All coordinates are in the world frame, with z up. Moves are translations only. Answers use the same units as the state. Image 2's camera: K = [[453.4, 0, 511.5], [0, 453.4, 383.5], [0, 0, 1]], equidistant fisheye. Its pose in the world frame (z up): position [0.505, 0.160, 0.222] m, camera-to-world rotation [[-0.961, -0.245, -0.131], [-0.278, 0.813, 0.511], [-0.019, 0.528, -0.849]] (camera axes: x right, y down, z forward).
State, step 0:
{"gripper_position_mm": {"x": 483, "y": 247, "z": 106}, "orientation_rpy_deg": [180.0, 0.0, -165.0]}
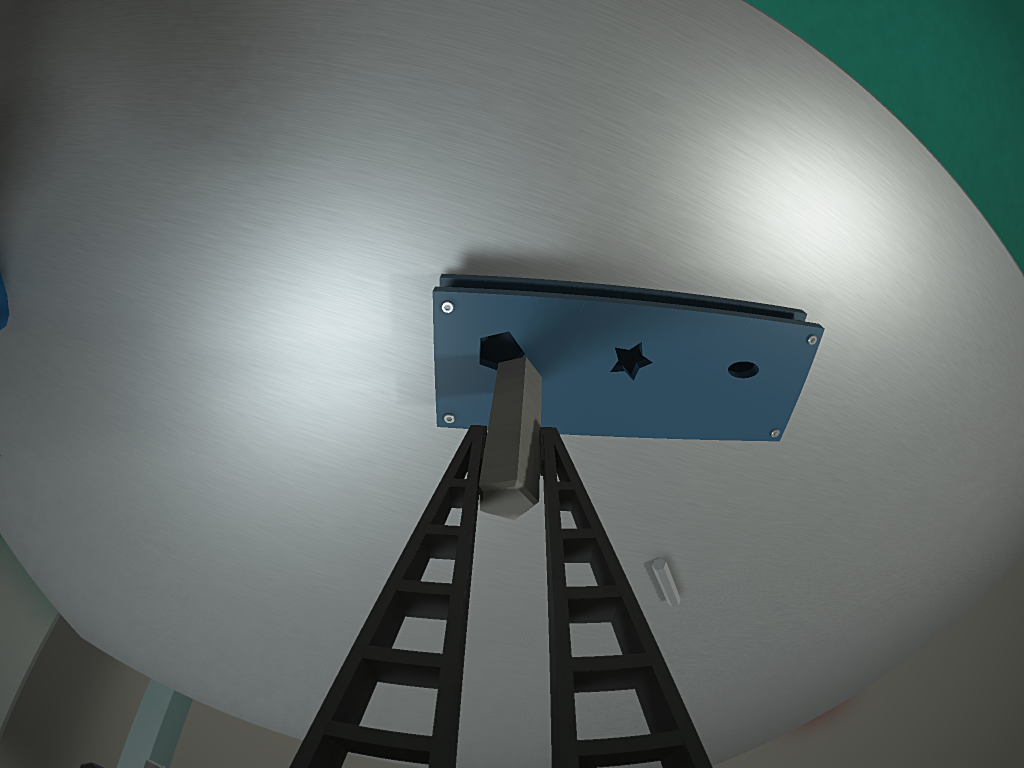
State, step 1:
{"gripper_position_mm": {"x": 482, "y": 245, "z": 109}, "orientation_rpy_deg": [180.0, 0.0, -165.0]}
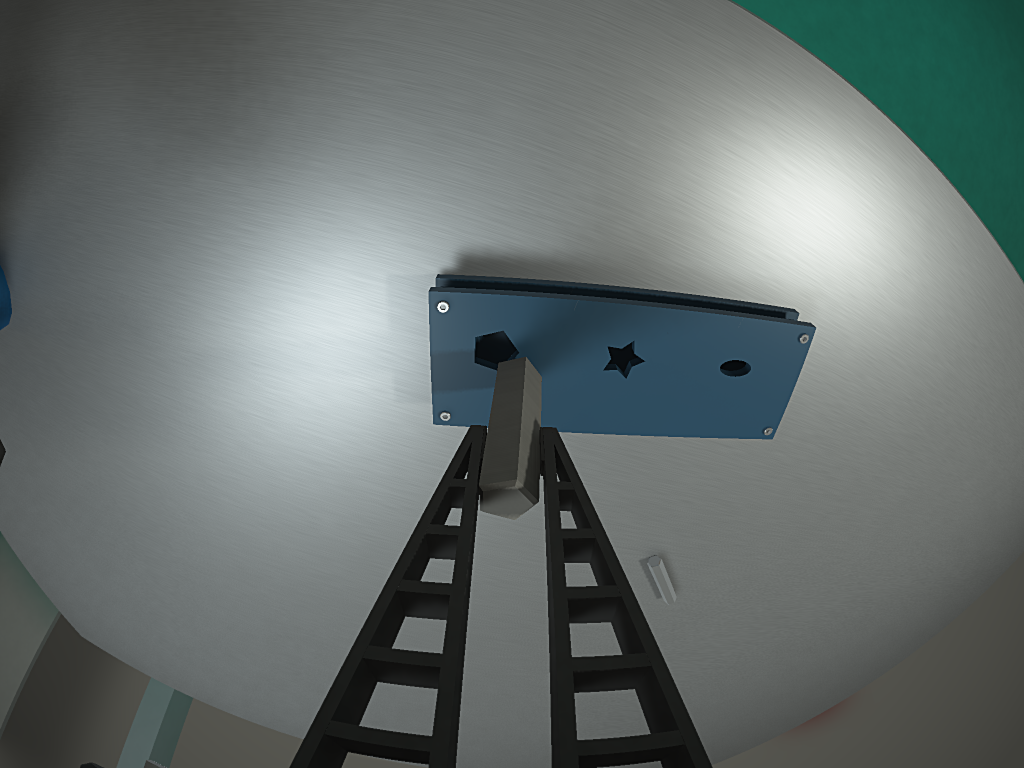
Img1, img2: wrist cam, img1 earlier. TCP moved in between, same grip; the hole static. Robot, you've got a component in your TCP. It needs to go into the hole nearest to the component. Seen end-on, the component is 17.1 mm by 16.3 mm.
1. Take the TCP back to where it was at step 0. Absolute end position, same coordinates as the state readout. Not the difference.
{"x": 483, "y": 247, "z": 106}

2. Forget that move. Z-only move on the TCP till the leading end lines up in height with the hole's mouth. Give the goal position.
{"x": 482, "y": 245, "z": 104}
